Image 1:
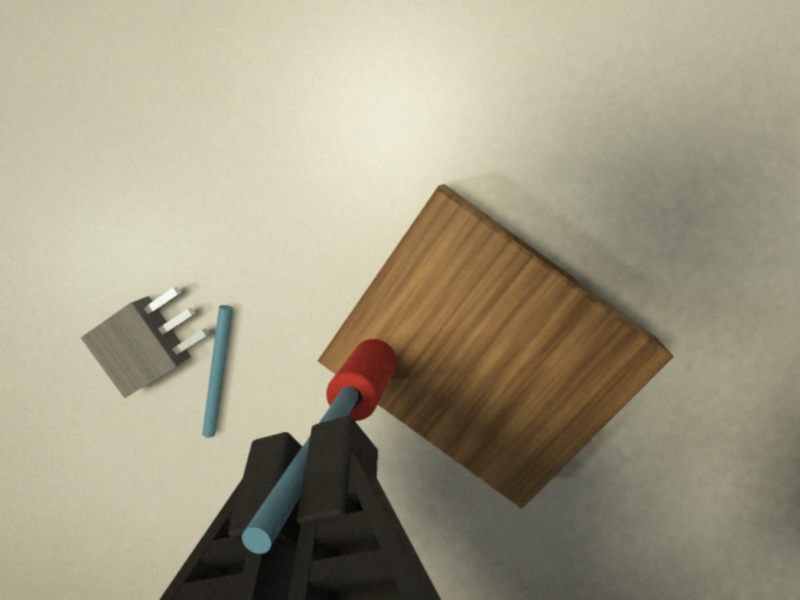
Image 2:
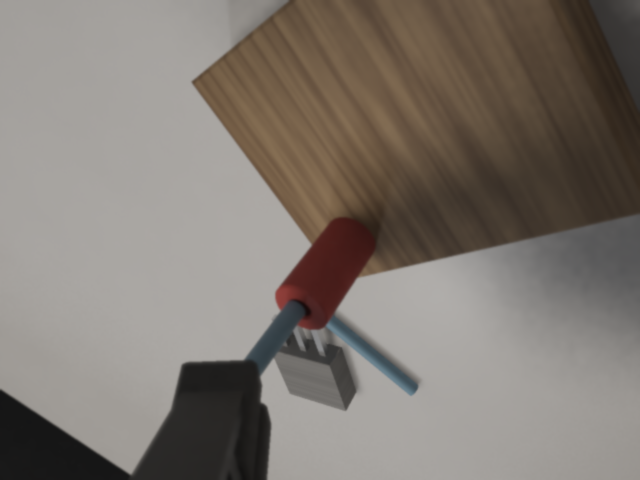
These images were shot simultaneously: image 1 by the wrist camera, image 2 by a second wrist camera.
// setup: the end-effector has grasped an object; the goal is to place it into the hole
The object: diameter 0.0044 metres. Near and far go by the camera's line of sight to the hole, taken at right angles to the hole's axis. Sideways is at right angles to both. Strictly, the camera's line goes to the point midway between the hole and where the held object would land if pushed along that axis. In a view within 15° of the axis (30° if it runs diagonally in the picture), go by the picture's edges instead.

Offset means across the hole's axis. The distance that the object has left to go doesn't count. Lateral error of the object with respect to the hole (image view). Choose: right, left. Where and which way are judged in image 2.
Left
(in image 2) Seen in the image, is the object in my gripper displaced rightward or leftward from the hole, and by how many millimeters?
Leftward, 1 mm
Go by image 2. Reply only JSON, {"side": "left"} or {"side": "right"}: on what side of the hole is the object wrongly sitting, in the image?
{"side": "left"}
